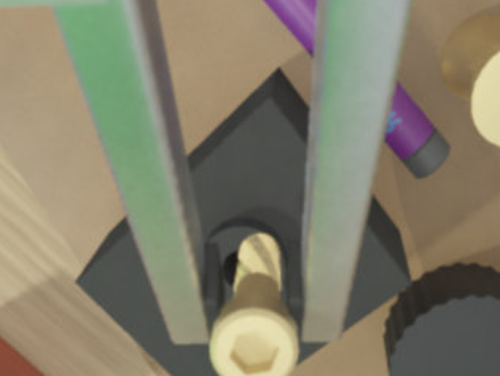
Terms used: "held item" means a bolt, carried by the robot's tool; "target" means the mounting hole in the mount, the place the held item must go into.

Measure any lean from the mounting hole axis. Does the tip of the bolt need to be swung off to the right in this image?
Yes.
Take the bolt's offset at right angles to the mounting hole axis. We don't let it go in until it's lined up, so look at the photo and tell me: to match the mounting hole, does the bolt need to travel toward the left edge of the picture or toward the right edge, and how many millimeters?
Toward the left edge, 3.4 mm
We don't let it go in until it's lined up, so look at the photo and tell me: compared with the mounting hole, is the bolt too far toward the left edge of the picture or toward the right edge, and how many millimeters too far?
Toward the right edge, 3.4 mm
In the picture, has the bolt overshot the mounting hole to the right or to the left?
It has overshot to the right.
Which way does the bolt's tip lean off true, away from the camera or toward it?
Away
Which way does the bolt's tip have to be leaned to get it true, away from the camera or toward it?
Toward
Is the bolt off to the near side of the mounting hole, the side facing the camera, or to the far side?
near
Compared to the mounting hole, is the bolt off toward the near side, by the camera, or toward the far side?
Toward the near side, 9.8 mm.
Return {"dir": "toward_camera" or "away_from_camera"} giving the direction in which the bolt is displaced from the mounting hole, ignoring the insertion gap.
{"dir": "toward_camera"}
